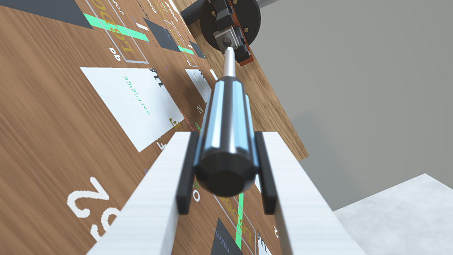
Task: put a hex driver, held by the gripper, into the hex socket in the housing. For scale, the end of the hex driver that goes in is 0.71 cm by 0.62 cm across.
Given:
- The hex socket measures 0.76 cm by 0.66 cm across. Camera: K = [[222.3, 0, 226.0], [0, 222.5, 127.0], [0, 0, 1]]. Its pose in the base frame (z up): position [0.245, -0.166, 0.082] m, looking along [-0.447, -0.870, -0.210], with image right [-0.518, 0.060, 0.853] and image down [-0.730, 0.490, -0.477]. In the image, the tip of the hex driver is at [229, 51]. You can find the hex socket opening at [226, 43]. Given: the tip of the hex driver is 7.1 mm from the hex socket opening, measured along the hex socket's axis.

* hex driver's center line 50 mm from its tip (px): [228, 72]
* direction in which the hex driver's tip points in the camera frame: [0.02, -0.53, 0.85]
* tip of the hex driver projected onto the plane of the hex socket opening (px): [229, 49]
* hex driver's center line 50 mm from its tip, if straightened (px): [230, 72]
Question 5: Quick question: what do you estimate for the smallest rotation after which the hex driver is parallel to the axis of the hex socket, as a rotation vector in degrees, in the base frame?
[1, 0, 0]
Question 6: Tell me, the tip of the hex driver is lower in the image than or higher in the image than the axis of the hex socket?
lower
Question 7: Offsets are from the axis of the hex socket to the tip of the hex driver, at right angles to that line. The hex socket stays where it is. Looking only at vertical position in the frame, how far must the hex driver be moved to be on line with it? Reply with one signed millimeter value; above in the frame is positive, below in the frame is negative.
+4.5 mm
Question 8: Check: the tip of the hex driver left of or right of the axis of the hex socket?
right
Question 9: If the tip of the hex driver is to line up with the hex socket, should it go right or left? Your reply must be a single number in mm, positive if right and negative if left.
-2.5
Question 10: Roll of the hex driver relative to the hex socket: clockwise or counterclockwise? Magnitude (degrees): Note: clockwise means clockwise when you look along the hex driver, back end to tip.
clockwise, 3 degrees
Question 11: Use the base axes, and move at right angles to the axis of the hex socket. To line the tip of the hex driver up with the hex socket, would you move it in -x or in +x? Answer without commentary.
+x
